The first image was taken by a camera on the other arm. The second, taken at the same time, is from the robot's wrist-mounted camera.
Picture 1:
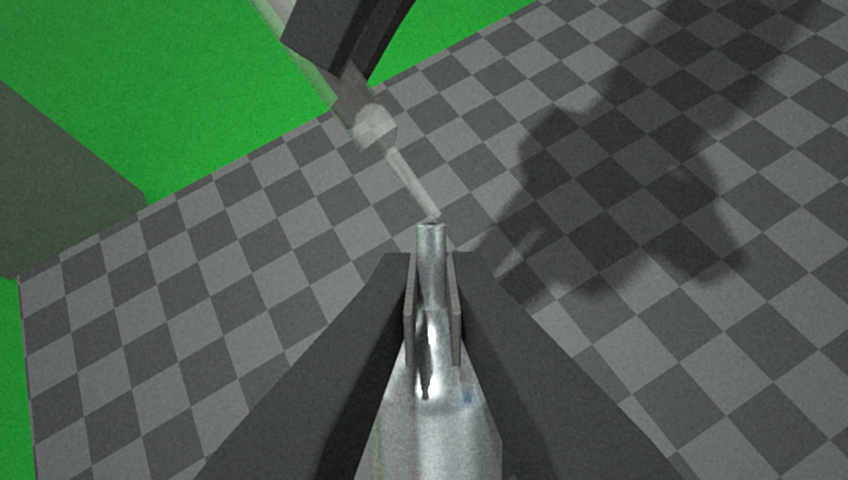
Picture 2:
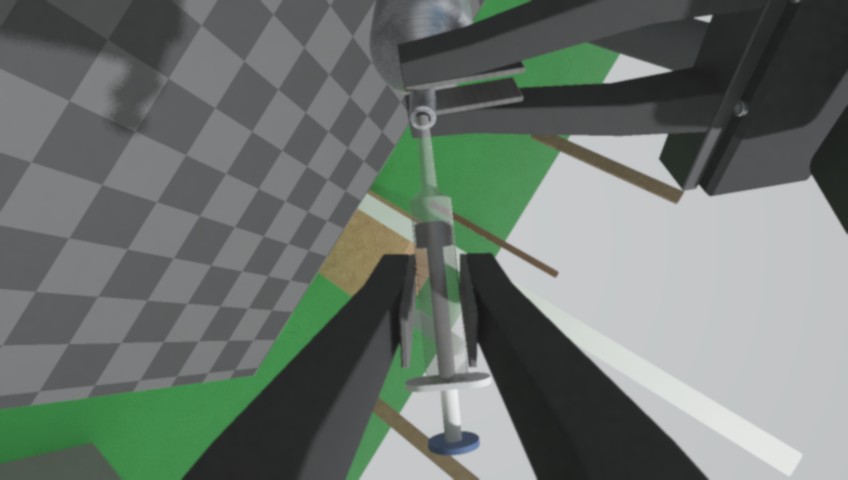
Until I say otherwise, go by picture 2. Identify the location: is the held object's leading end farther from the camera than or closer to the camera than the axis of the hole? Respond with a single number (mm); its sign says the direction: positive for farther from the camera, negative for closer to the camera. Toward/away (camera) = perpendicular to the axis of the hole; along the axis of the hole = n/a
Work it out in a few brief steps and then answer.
Picture 2: leading end at (422, 117), hole at (422, 118)
Picture 1: leading end at (436, 217), hole at (430, 223)
Let g be the gap along the axis, d the offset away from picture 2's camera, and s the offset to the right in picture 2
s ≈ -0.1 mm
In picture 2 it looks -0.4 mm out along the axis: 0.56 g + 0.83 d = -0.4
In picture 1 it looks 1.5 mm out along the axis: 0.99 g + 0.02 d - 0.14 s = 1.5
Solving: g = 1.5 mm, d = -1.5 mm
=> -1.5
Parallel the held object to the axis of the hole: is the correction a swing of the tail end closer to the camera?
Yes
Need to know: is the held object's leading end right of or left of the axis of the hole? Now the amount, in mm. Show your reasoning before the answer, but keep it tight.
Leading end at (422, 117), hole at (422, 118)
Gap along the axis ≈ 1.5 mm
Pushed straight in, it lands at (422, 114)
Its miss has a component of 0.3 px left
Scale that way ≈ 3.61 px/mm
Offset = 0.3 / 3.61 = 0.1 mm
=> Left, 0.1 mm
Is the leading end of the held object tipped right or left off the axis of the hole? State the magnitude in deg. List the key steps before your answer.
Leading end at (422, 117)
50 mm back along its center line: (439, 300)
If it were straight, that would be at (421, 261)
The difference has a component of 20.4 px right
At about 4.33 px/mm, that's 20.4 / 4.33 = 4.7 mm
Its tail end leans asin(4.7 / 50) = 5° that way, so its leading end points left
=> Left, 5°
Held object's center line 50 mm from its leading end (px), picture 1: (309, 42)
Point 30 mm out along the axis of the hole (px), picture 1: (428, 97)
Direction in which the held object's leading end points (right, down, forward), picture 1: [0.59, 0.79, 0.17]
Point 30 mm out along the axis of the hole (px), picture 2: (422, 193)
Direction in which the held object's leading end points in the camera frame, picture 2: [-0.09, -0.99, 0.11]
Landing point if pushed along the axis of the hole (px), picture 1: (436, 223)
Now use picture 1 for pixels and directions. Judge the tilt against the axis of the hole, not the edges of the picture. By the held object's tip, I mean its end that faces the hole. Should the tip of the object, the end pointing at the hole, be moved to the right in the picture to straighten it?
No
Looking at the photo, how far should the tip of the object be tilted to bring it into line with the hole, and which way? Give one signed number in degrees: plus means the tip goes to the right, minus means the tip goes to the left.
-35°
